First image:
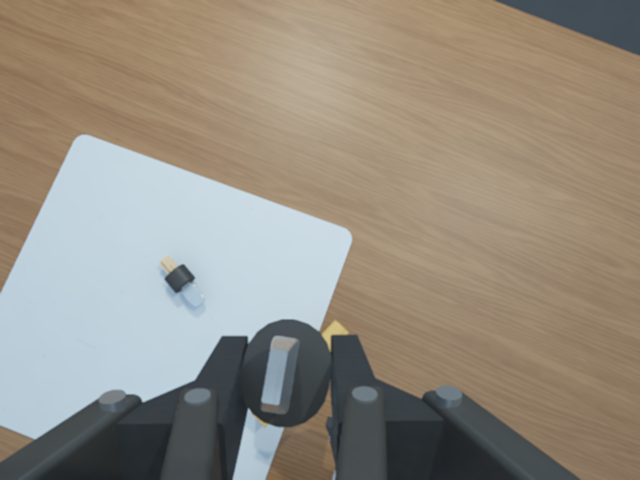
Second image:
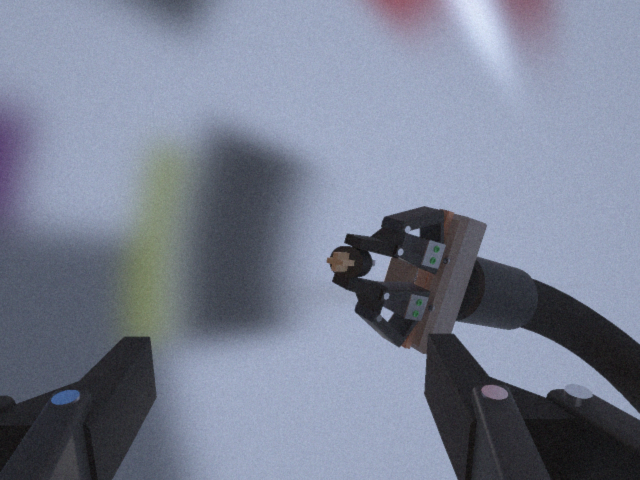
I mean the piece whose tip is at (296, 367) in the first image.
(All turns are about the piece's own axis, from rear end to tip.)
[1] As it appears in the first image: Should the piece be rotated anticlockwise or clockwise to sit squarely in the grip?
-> anticlockwise
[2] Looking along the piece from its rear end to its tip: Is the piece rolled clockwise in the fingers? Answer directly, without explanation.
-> yes
